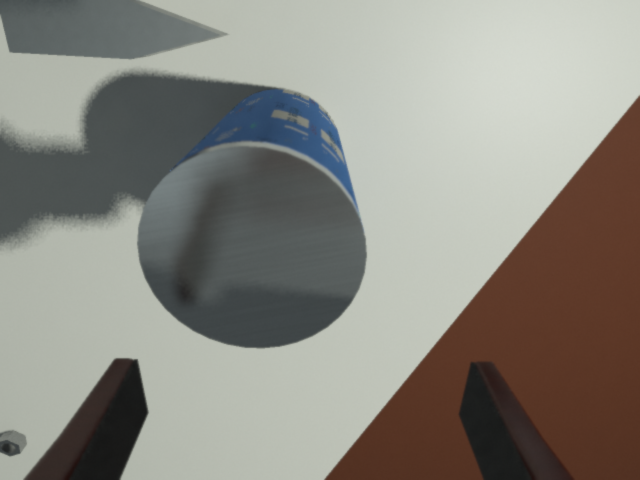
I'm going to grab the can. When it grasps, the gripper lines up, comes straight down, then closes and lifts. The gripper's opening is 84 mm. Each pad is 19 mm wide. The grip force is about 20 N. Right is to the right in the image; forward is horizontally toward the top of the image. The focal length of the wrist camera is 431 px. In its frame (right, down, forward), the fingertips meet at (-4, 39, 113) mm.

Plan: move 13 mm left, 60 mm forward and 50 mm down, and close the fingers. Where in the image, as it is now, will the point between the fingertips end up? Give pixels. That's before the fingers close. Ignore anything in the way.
(260, 119)

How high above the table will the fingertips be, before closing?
98 mm

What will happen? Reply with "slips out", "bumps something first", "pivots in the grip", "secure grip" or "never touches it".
slips out

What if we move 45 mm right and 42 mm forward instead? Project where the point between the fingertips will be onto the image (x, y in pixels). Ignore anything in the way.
(506, 243)

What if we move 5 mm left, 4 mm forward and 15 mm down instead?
(290, 338)

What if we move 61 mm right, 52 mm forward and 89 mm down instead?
(458, 121)

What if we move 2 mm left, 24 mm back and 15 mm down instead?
(301, 407)
